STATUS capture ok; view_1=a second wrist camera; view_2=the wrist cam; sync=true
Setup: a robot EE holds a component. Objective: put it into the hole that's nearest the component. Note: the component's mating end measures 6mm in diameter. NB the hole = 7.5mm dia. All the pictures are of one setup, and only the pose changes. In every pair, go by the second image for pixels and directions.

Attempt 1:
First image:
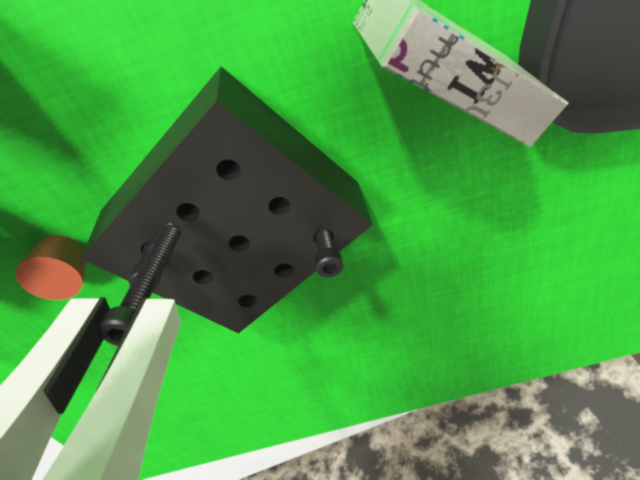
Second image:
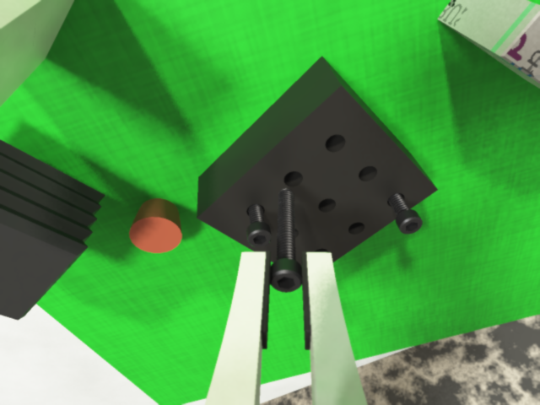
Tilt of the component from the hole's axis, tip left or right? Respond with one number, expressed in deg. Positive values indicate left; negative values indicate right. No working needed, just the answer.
-8
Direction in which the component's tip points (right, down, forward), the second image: [0.04, -0.60, 0.80]
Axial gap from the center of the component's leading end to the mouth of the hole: 9 mm

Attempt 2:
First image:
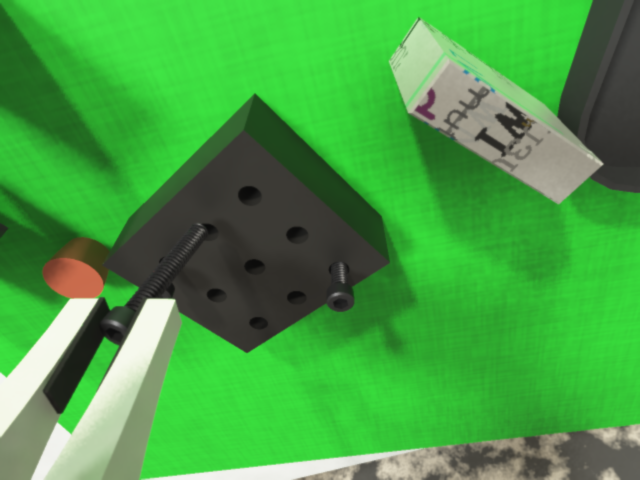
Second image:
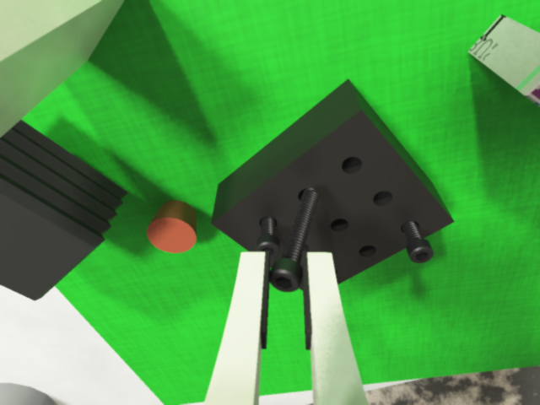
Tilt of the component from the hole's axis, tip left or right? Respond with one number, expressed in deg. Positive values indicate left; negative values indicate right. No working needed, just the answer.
-15
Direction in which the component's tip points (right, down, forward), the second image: [0.26, -0.60, 0.76]
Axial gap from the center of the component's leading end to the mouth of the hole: 8 mm

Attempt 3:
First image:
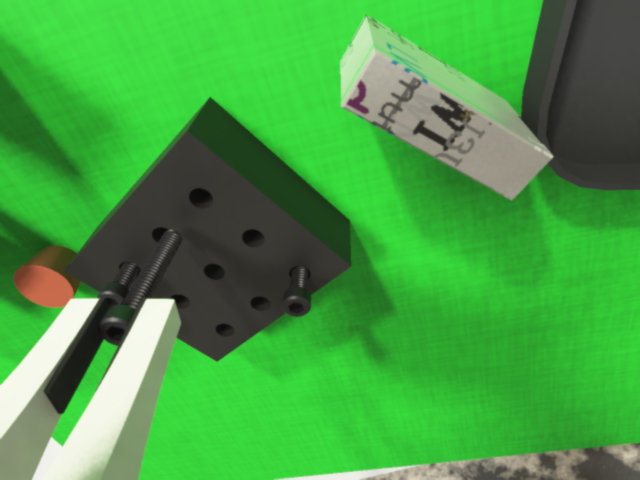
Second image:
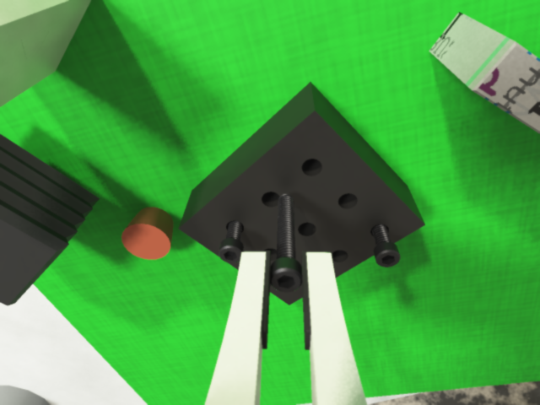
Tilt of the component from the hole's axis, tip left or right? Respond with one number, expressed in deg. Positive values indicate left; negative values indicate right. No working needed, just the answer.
0
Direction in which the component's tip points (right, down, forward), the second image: [0.04, -0.54, 0.84]
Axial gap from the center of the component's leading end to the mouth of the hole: 6 mm
